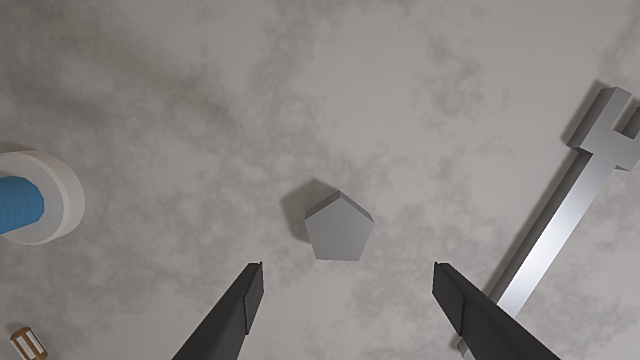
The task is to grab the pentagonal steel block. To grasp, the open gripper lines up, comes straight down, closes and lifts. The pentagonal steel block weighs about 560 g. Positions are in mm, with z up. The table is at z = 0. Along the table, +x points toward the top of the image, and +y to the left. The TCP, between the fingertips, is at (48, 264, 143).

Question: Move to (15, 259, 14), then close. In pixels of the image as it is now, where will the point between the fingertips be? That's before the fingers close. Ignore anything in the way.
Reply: (340, 236)

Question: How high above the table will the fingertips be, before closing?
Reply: 14 mm

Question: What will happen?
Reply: It's held firmly, and lifts cleanly.

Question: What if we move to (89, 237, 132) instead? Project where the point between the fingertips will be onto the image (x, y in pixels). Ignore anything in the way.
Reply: (402, 189)

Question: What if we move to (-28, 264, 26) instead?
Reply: (336, 284)

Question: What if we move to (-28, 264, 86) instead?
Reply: (339, 330)

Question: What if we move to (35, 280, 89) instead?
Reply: (317, 251)
